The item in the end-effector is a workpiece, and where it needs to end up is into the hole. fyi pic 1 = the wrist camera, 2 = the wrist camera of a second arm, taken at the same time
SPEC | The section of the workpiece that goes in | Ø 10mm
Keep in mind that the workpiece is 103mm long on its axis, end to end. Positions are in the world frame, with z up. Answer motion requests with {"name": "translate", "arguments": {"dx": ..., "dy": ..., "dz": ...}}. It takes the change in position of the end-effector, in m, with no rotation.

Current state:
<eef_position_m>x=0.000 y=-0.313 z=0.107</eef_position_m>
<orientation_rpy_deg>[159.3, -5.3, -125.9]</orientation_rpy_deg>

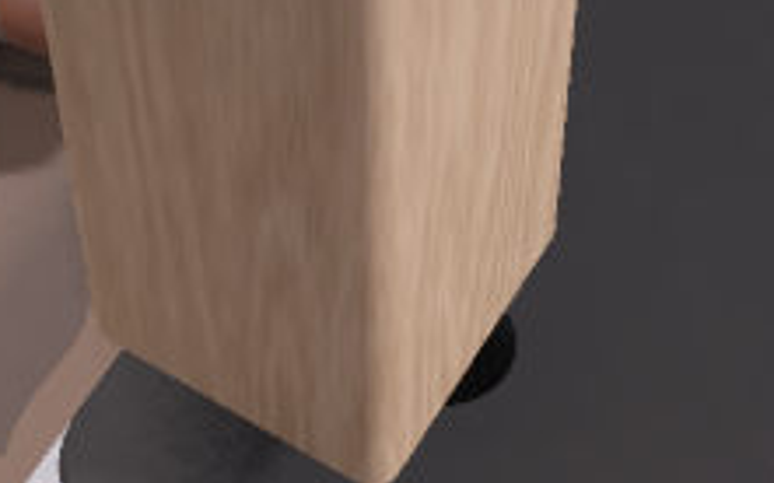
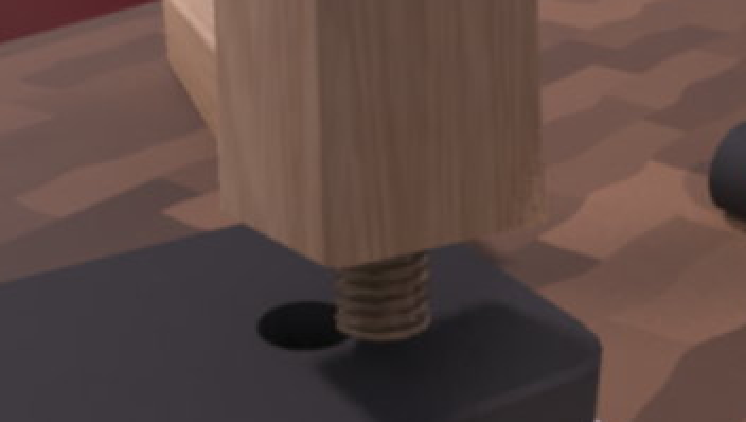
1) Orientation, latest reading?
[159.3, -5.3, -125.9]

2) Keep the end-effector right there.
{"name": "translate", "arguments": {"dx": 0.000, "dy": 0.000, "dz": 0.000}}

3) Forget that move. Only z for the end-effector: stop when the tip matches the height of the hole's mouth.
{"name": "translate", "arguments": {"dx": 0.000, "dy": 0.000, "dz": -0.002}}
